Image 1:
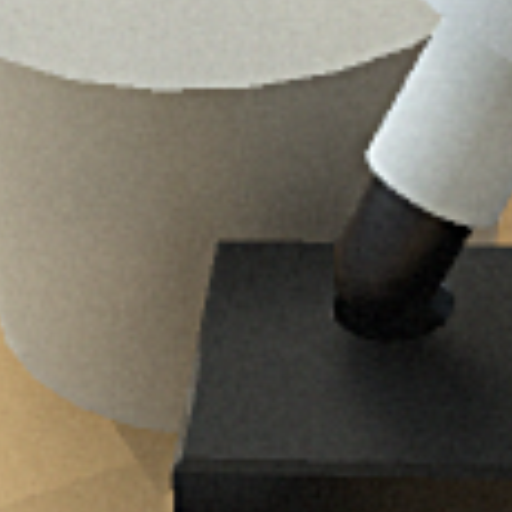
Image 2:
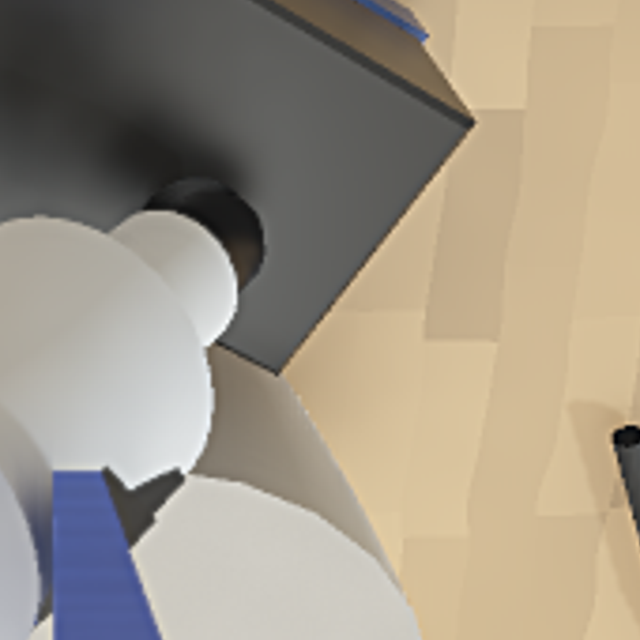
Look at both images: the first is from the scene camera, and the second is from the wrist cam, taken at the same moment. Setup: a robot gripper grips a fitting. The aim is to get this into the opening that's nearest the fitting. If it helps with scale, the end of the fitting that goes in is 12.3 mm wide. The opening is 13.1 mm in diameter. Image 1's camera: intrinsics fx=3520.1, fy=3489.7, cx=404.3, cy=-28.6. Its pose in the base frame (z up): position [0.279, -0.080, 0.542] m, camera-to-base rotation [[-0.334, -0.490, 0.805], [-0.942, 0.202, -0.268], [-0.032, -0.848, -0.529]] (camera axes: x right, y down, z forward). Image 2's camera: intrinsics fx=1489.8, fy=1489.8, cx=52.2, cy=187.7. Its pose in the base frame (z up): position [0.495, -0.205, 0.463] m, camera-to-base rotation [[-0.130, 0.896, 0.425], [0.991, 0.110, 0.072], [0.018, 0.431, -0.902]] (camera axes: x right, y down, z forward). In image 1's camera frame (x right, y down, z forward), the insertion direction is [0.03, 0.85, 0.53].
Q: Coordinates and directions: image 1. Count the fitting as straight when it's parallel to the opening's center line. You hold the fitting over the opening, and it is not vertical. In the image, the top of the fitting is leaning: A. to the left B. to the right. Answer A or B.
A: B
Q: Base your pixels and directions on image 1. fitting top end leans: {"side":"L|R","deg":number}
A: {"side":"R","deg":29.9}
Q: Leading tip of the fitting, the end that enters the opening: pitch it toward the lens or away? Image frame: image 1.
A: Away
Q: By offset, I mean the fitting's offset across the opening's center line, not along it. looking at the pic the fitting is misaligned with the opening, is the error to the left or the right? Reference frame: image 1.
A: to the left
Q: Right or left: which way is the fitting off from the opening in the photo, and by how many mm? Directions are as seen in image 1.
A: Left, 2.7 mm
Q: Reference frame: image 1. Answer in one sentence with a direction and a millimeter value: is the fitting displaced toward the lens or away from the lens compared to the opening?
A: It is displaced 3.3 mm toward the lens.
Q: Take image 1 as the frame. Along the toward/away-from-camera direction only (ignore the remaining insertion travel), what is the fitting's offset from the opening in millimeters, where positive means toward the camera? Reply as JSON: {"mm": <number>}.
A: {"mm": 3.3}
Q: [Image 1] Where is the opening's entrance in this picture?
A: (392, 303)
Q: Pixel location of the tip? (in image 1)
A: (367, 299)
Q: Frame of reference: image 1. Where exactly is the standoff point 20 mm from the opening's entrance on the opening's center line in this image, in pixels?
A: (386, 155)
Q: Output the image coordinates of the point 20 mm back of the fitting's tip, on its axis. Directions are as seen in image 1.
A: (454, 147)
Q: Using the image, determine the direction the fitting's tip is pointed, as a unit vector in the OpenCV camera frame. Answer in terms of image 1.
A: [-0.46, 0.85, 0.26]
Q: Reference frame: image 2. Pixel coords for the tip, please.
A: (230, 227)
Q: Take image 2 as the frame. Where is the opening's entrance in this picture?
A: (193, 229)
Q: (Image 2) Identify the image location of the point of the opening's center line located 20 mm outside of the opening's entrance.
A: (213, 315)
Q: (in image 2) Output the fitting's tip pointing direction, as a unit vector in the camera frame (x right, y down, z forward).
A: [0.53, -0.35, 0.78]
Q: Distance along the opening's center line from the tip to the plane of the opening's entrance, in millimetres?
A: 3.2 mm
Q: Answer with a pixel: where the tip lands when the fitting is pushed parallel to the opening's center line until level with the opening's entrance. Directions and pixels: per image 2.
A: (226, 215)
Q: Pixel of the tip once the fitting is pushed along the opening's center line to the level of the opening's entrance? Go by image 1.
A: (369, 323)
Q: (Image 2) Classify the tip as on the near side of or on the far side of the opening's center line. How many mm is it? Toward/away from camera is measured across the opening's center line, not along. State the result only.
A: Near side, 0.8 mm
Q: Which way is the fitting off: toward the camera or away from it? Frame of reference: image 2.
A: Toward the camera, 0.8 mm.
